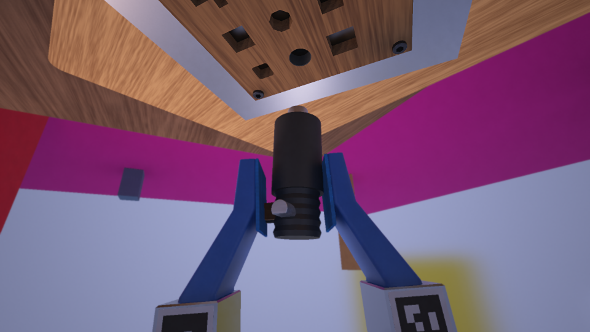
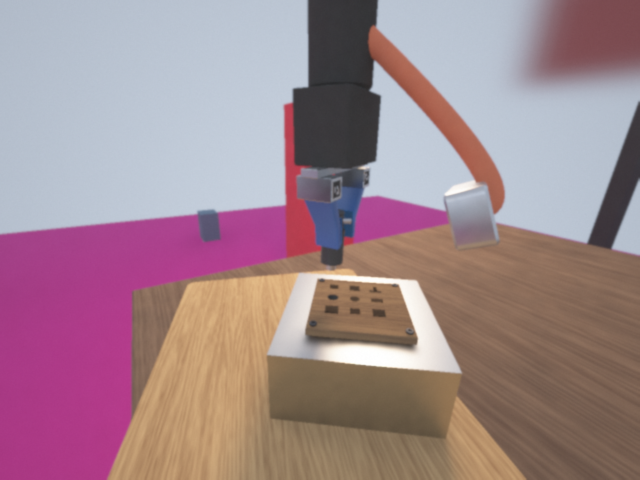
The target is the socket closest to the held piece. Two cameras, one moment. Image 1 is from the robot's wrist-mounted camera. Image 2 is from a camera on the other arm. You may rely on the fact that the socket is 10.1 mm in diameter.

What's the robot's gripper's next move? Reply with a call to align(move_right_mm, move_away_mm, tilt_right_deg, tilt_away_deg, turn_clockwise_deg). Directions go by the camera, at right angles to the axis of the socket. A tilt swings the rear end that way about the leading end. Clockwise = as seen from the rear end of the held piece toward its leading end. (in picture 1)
align(2.3, -4.1, 2, 0, 0)
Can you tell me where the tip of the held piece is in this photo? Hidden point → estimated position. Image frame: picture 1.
[297, 111]
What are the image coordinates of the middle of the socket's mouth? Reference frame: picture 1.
[300, 57]
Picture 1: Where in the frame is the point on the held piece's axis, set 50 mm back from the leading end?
[297, 224]
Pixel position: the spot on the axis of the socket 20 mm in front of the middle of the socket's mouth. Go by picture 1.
[302, 91]
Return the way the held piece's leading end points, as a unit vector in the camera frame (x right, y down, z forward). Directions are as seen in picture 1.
[0.01, -0.93, 0.37]
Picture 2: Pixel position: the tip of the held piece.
[331, 269]
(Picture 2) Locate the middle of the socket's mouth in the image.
[333, 297]
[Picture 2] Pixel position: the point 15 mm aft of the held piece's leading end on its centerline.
[332, 253]
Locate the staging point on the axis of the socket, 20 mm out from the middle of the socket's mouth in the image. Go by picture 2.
[333, 278]
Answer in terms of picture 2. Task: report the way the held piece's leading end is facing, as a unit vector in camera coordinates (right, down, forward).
[-0.04, 0.95, 0.29]
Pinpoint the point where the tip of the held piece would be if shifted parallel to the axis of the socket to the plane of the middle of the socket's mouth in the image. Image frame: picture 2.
[330, 295]
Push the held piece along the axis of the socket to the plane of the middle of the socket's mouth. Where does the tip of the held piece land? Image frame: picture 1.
[295, 64]
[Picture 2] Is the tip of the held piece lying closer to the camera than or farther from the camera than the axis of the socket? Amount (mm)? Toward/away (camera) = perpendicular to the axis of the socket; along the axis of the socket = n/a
farther, 3.7 mm
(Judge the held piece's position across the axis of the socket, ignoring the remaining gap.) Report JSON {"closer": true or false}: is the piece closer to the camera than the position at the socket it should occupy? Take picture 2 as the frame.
{"closer": false}
